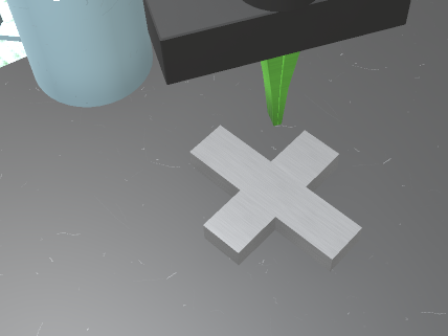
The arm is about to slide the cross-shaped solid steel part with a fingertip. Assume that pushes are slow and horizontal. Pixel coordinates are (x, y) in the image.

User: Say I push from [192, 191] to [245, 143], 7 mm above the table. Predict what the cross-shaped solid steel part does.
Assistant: It slides, and turns clockwise by about 30° (seen from above).
